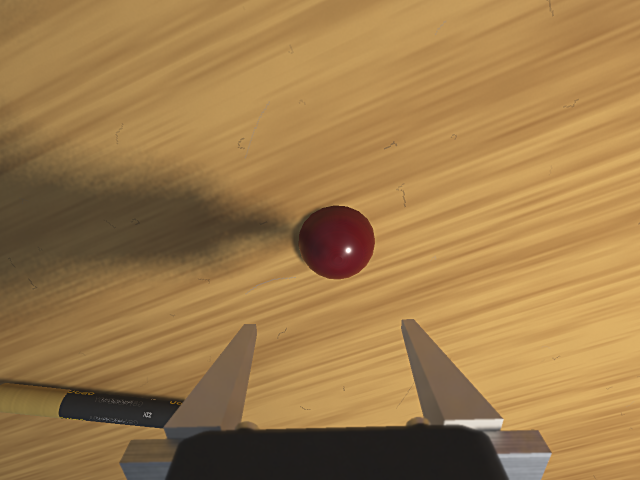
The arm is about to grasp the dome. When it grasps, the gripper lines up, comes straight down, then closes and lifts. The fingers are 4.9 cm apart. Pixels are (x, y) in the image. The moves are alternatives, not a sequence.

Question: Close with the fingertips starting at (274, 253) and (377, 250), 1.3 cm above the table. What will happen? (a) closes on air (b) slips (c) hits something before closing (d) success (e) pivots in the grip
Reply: b

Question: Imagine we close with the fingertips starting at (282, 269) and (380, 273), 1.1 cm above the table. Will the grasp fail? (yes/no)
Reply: yes
